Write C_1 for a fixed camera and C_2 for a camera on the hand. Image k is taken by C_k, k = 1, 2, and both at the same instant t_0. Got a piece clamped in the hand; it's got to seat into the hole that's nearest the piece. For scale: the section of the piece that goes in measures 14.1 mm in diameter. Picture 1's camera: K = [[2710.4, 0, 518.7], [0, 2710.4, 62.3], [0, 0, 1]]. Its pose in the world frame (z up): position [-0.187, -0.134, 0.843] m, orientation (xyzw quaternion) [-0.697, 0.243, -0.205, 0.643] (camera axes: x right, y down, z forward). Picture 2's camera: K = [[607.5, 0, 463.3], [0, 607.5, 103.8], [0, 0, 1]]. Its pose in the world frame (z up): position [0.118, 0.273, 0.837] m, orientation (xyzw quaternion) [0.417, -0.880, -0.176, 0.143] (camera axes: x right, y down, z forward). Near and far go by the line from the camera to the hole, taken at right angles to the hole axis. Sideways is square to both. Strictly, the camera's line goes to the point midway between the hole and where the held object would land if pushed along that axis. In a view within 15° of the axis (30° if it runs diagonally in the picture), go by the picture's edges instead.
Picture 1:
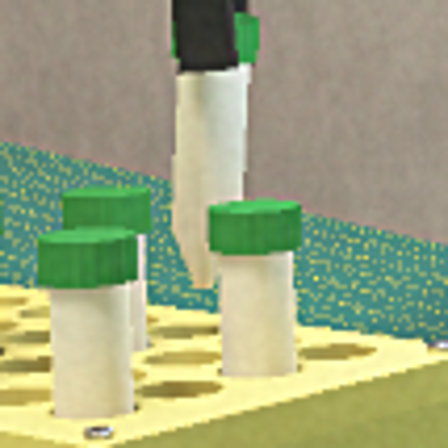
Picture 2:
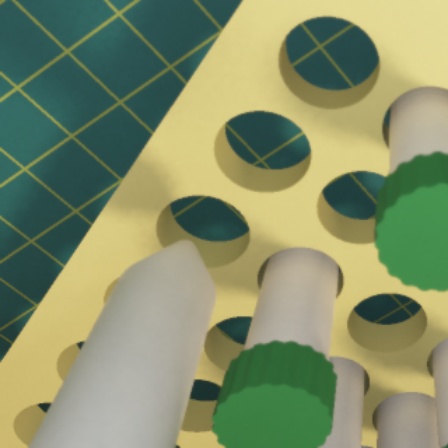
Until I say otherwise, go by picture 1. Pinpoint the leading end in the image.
(203, 287)

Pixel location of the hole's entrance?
(188, 330)

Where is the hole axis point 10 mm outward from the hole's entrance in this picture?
(186, 282)

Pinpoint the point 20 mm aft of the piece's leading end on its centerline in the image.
(208, 192)

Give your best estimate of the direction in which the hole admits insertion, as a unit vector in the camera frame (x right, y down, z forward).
[0.03, 1.00, 0.09]

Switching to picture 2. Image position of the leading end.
(185, 248)

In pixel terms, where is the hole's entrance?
(203, 232)

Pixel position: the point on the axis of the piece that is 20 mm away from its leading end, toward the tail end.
(152, 329)

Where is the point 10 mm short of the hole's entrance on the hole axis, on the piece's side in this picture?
(187, 269)

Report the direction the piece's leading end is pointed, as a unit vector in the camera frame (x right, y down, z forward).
[-0.20, -0.34, 0.92]

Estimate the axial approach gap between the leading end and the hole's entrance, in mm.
8.9 mm

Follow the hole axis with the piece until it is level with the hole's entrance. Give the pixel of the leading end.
(200, 217)

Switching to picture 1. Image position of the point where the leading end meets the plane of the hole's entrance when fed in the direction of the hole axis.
(205, 330)

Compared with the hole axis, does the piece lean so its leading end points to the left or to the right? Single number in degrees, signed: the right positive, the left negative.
-5

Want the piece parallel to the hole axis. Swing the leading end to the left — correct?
No

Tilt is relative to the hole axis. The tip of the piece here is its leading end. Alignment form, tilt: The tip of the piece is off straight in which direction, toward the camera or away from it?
The tip is off straight by 6° away from the camera.

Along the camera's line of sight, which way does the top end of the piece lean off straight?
Toward the camera

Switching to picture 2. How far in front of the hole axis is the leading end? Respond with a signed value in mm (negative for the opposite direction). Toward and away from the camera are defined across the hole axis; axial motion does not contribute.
3.0

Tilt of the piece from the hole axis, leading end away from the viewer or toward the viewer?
Away

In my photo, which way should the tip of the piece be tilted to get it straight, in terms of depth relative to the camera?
Toward the camera
